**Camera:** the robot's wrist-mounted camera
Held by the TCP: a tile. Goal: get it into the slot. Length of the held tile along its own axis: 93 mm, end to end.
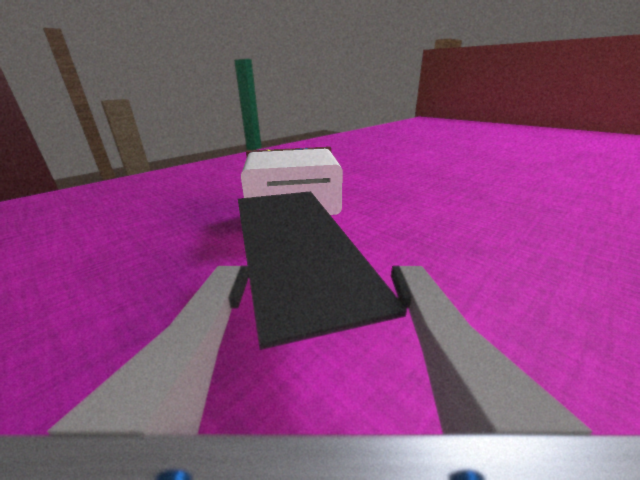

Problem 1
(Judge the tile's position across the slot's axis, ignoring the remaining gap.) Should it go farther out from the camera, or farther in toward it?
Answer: Farther out from the camera, 1.5 mm.
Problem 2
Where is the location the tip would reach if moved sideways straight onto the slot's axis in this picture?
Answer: [302, 197]
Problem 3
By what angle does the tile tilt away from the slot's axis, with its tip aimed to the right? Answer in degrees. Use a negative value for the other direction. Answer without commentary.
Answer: -9
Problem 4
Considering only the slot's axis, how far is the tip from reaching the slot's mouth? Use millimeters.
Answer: 24.6 mm
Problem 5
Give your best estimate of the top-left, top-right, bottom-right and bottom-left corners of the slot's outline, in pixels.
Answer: [266, 181], [330, 177], [330, 182], [266, 186]
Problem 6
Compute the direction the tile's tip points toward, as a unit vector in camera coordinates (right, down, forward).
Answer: [-0.28, -0.46, 0.84]
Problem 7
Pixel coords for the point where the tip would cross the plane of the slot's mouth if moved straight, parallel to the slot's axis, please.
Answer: [275, 181]
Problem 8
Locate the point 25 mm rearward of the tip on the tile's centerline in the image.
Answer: [284, 216]
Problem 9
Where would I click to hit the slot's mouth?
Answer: [298, 182]
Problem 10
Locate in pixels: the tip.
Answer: [275, 196]
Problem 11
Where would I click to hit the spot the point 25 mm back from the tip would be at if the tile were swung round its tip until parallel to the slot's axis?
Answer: [275, 218]
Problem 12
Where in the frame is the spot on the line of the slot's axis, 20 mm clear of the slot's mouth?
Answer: [301, 194]
